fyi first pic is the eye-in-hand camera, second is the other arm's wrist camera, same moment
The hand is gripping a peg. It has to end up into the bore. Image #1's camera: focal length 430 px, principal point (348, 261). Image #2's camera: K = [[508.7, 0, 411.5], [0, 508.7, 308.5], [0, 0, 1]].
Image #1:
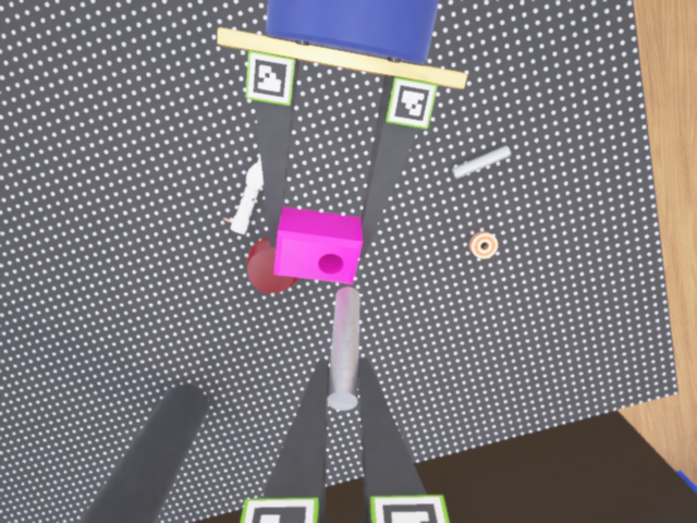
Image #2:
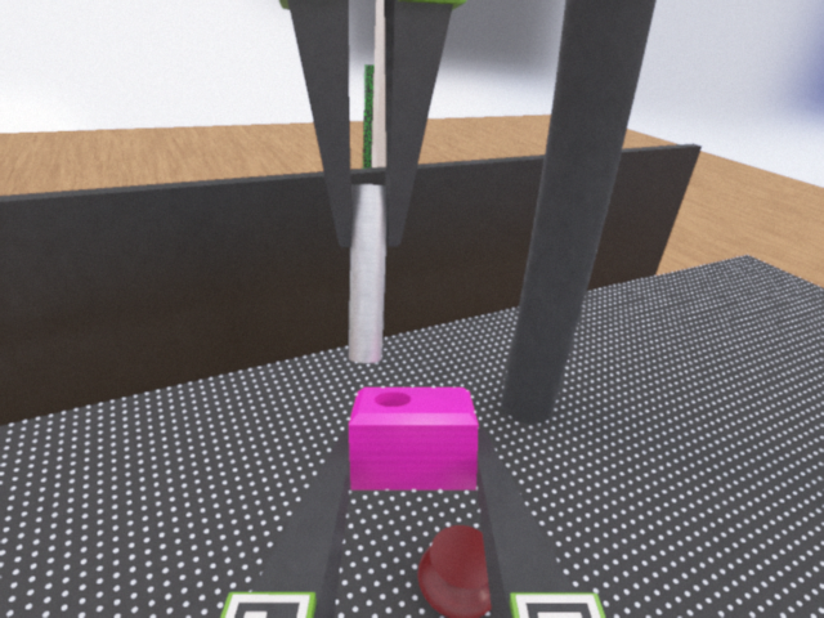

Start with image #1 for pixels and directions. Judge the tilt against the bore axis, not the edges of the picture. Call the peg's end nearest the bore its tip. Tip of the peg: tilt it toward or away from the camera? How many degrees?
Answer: Away, 2°
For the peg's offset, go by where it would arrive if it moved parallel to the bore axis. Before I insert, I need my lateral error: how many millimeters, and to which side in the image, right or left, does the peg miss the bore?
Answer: 8 mm, right
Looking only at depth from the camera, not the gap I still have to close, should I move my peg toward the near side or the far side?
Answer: Toward the near side.
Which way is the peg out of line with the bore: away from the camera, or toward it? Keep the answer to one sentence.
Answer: It is out of line away from the camera.
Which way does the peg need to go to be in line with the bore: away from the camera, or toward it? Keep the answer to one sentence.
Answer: It needs to go toward the camera.
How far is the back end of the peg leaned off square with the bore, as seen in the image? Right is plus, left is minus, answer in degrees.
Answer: -3°
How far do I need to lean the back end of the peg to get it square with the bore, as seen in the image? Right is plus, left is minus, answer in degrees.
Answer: 3°
